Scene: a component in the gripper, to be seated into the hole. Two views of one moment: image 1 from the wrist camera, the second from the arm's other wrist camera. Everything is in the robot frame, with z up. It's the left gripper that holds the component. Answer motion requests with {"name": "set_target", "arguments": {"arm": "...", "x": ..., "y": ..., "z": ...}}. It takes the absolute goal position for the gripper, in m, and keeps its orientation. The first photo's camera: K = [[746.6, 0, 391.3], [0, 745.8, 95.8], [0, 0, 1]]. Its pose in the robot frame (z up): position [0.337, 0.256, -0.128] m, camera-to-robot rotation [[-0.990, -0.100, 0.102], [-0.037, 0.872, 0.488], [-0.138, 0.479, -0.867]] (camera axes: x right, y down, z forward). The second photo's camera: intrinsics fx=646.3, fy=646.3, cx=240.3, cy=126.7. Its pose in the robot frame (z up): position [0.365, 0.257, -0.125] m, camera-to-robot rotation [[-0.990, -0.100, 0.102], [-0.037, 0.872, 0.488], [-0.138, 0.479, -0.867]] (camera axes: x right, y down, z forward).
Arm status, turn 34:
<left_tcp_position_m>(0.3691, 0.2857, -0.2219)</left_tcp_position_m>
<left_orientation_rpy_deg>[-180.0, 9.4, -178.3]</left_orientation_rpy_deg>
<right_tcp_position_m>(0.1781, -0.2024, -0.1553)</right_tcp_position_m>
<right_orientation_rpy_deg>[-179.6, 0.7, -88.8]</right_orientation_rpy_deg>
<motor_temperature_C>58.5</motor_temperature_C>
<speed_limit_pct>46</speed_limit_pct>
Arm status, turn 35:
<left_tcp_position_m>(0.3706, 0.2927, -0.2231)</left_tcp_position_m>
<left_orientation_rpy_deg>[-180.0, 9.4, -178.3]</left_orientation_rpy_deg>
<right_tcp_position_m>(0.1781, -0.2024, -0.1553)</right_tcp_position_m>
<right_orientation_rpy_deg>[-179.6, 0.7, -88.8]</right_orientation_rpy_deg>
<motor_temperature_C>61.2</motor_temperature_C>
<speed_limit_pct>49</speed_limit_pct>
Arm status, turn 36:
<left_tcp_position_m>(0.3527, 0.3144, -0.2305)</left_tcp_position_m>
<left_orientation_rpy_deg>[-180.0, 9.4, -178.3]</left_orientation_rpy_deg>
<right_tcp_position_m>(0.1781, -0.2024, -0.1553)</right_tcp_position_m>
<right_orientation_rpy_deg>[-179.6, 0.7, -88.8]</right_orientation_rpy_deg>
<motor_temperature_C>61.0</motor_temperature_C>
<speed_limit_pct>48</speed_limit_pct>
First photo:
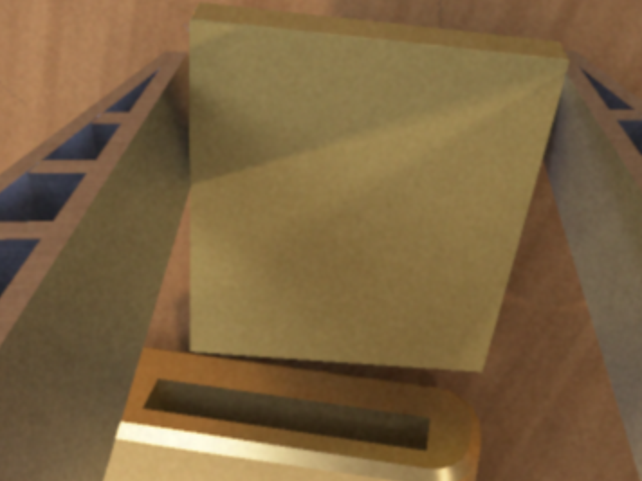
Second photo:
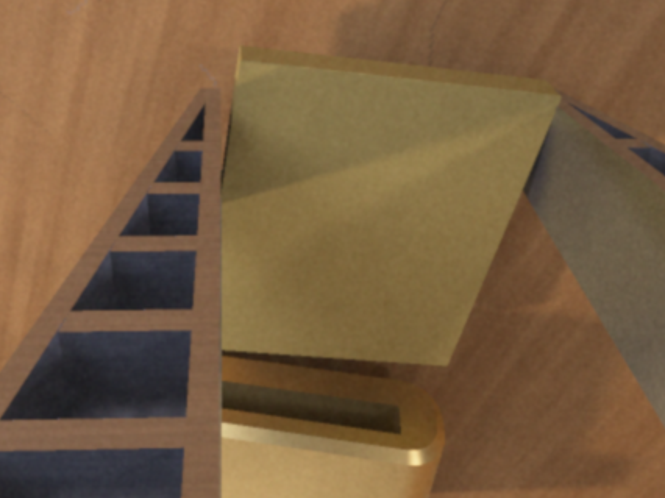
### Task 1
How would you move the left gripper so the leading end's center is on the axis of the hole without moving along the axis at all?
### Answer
{"name": "set_target", "arguments": {"arm": "left", "x": 0.3618, "y": 0.3144, "z": -0.2254}}
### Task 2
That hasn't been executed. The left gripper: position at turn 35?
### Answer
(0.3706, 0.2927, -0.2231)
